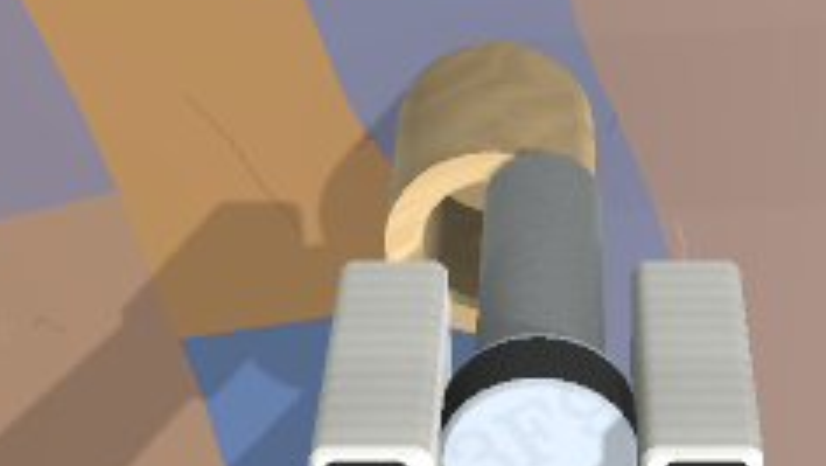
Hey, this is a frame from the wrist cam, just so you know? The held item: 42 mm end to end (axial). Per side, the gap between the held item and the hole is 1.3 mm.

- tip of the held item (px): (542, 202)
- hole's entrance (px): (491, 246)
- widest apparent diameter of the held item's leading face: 117 px
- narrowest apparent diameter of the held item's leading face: 100 px
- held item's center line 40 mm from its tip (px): (538, 446)
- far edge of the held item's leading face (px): (541, 252)
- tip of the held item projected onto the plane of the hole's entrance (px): (542, 196)

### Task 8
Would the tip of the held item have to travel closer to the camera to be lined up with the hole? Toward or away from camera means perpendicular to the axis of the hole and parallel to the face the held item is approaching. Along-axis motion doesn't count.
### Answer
no

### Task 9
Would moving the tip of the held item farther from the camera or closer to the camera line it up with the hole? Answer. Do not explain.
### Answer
farther

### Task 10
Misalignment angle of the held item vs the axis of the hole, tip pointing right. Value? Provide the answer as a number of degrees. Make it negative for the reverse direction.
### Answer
1
